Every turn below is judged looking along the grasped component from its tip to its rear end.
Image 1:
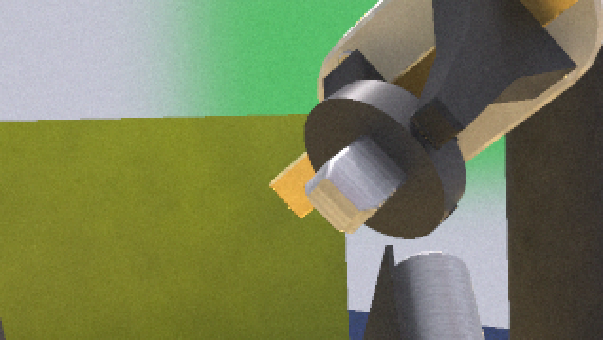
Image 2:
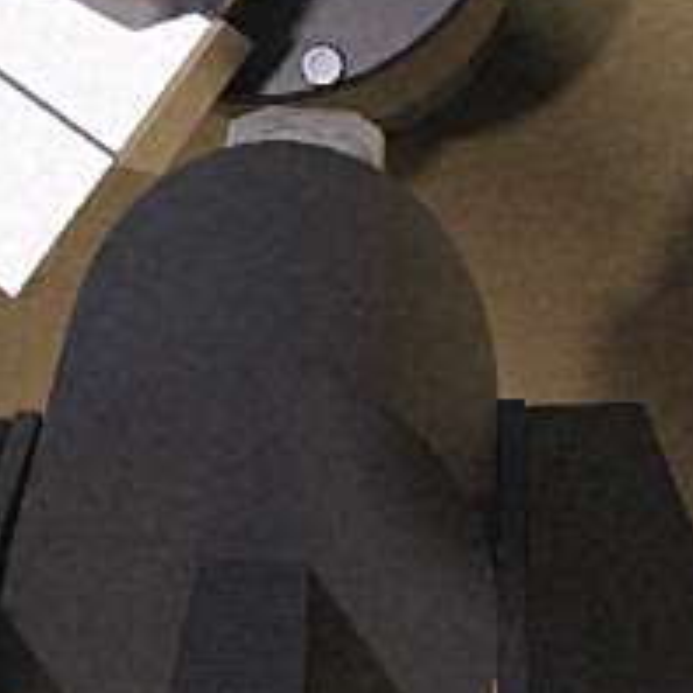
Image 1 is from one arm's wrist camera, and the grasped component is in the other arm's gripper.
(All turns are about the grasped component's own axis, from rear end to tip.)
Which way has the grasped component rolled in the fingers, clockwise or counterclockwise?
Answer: Counterclockwise
